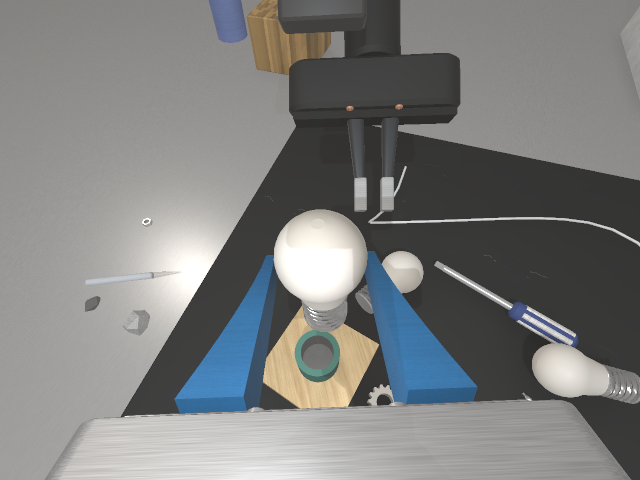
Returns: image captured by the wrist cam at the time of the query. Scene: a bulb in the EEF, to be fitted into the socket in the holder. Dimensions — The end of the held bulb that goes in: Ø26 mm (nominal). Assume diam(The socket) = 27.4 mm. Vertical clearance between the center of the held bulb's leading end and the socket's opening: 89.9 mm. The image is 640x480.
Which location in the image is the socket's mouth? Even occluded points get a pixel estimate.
(317, 352)

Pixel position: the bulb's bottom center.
(325, 312)

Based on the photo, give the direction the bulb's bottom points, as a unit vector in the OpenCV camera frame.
[0.06, 0.66, 0.75]

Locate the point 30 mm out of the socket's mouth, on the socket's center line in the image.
(316, 342)

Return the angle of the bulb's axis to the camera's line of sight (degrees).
29°

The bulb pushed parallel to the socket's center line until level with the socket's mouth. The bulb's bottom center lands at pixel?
(326, 350)

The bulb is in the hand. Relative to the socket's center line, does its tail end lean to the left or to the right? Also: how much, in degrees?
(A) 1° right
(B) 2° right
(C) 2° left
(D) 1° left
C

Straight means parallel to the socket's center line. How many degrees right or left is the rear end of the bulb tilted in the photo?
2° left.

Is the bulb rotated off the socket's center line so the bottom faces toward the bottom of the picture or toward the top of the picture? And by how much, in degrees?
Down, 9°

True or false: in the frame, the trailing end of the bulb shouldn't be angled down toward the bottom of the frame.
False

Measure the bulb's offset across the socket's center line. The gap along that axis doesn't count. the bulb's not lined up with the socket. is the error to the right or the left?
to the right
